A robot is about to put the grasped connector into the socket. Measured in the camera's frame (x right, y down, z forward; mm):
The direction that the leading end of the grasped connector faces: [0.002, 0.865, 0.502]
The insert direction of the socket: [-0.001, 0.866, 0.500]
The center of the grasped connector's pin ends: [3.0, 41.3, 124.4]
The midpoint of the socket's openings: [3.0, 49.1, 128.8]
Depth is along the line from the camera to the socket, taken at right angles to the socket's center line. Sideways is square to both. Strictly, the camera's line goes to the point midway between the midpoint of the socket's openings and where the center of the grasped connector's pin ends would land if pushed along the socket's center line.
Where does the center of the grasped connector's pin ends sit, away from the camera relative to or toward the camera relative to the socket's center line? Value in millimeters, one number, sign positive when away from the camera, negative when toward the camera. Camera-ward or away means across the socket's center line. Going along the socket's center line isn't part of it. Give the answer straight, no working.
0.1

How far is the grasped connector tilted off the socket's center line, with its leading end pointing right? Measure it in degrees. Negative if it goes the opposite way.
0

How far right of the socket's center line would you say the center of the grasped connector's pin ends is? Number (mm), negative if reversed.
0.0
